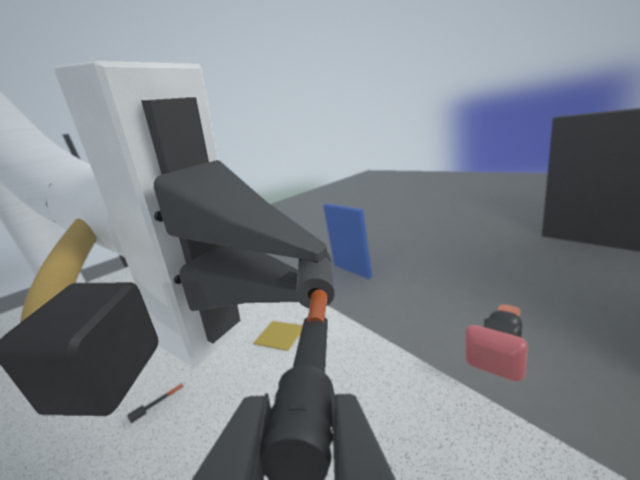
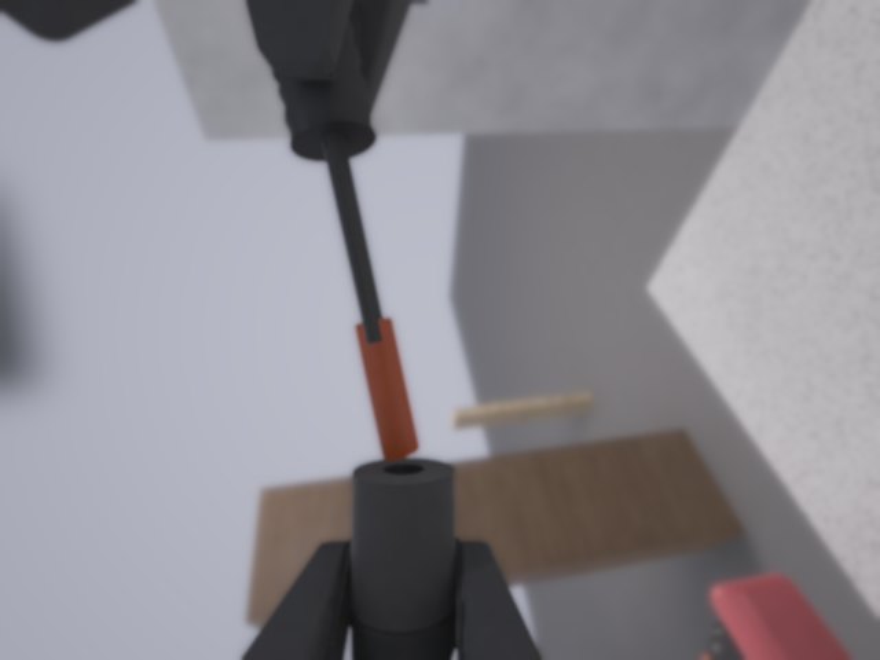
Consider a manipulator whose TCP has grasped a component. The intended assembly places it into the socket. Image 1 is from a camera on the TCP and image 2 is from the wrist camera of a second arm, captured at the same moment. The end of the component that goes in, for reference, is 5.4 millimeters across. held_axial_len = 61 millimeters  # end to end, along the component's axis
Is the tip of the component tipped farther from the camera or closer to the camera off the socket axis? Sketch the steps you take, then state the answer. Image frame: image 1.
If it were straight, the component would be seen about 38° from end-on
It's seen about 26° from end-on
Its back end leans 38 - 26 = 12° closer to the camera, so its tip points farther from the camera
Final answer: Farther

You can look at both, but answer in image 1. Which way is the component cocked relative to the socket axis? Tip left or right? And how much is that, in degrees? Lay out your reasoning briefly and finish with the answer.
Tip at (319, 296)
50 mm back along its center line: (302, 410)
If it were straight, that would be at (324, 446)
The difference has a component of 20.4 px left
At about 4.95 px/mm, that's 20.4 / 4.95 = 4.1 mm
Its back end leans asin(4.1 / 50) = 5° that way, so its tip points right
Final answer: Right, 5 degrees

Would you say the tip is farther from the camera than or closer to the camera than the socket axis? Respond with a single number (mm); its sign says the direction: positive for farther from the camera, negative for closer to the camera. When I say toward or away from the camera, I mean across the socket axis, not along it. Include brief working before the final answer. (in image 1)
Image 1: tip at (319, 296), socket at (315, 294)
Image 2: tip at (401, 452), socket at (403, 469)
Let g be the gap along the axis, d the offset away from image 1's camera, and s the offset to the right in image 1
s ≈ 1.4 mm
In image 1 it looks 0.7 mm out along the axis: 0.61 g + 0.79 d - 0.01 s = 0.7
In image 2 it looks 2.2 mm out along the axis: 0.97 g - 0.03 d + 0.25 s = 2.2
Solving: g = 1.9 mm, d = -0.6 mm
Final answer: -0.6

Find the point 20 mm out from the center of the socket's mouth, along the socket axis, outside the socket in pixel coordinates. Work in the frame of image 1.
(315, 335)

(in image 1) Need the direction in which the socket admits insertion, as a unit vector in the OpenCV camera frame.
[-0.02, -0.46, 0.89]

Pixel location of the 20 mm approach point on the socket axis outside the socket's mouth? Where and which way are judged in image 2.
(403, 323)

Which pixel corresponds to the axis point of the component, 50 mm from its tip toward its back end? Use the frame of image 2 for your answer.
(325, 103)

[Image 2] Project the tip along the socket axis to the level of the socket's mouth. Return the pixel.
(401, 466)

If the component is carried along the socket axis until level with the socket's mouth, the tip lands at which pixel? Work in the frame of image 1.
(319, 293)

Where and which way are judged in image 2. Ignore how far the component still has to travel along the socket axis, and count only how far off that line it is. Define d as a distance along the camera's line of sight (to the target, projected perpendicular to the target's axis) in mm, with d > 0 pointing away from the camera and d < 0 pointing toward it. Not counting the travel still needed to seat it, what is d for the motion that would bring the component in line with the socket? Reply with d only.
-1.5

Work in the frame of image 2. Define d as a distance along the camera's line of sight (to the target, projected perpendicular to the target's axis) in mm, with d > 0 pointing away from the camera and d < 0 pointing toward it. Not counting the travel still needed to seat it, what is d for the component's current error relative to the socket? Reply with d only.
1.5
